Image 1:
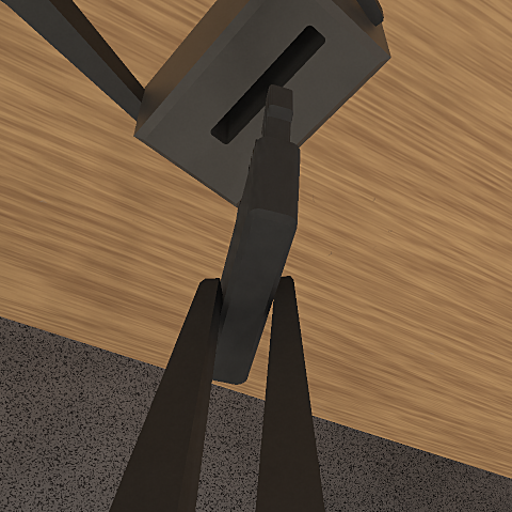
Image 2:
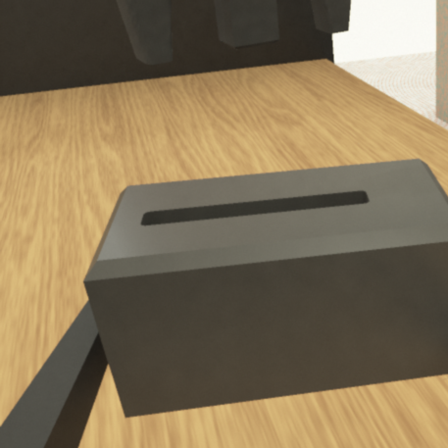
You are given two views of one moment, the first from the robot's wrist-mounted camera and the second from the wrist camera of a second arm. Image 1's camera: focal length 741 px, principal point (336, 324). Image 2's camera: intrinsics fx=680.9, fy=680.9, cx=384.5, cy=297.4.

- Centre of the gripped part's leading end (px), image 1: (263, 155)
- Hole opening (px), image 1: (265, 88)
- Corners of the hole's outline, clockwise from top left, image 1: (309, 23), (327, 40), (226, 145), (208, 132)
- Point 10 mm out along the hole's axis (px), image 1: (265, 108)
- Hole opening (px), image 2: (257, 207)
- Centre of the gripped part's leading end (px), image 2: (249, 43)
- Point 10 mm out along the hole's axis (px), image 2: (248, 150)
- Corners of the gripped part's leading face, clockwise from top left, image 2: (134, 57), (333, 24), (350, 30), (148, 65)
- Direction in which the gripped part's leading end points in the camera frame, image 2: [0.00, 0.83, 0.56]
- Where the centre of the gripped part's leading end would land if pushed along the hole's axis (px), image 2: (270, 203)
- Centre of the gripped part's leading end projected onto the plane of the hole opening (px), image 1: (263, 97)
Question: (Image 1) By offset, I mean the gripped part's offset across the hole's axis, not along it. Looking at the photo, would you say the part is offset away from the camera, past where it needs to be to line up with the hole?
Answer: Yes
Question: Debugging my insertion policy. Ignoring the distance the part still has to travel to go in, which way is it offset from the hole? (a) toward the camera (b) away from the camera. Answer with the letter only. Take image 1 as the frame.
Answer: b
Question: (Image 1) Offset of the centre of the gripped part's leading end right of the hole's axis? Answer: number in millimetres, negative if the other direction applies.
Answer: -0.6
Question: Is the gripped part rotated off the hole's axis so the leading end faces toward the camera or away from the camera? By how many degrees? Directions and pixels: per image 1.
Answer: Away, 0.7°
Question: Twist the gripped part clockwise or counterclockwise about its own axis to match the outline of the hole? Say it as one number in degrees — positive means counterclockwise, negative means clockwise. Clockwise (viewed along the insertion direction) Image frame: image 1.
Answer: -27.2
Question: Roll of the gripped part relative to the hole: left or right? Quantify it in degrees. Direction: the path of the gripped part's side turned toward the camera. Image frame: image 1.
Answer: Left, 27.2°
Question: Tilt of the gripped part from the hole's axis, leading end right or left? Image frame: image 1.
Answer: Right
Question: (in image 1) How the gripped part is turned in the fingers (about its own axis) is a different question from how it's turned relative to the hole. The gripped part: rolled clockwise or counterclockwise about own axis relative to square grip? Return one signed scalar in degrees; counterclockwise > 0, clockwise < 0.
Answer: -18.7
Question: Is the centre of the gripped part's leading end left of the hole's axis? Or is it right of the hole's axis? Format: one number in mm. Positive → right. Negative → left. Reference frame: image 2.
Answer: 2.4
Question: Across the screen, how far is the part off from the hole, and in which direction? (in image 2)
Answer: 2.4 mm to the right
